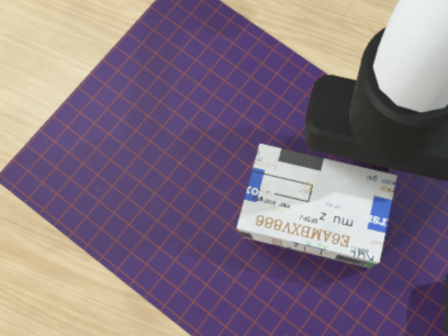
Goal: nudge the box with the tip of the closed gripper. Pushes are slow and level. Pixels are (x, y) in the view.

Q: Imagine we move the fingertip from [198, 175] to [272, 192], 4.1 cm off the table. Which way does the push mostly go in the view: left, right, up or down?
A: right

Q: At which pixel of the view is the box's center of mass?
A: [316, 207]

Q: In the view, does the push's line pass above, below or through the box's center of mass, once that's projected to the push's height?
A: Through it

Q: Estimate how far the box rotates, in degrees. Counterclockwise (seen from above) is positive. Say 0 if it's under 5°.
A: 0
